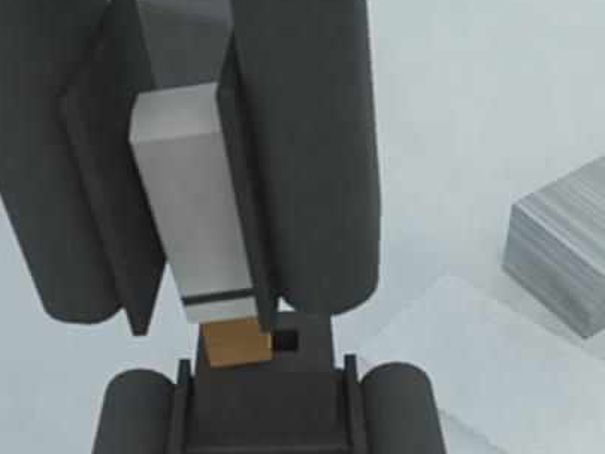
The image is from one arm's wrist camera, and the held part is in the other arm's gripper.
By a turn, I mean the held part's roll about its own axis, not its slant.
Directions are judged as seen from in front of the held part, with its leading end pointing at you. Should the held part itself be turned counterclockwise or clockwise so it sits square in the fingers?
counterclockwise
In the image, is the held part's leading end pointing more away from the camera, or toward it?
away
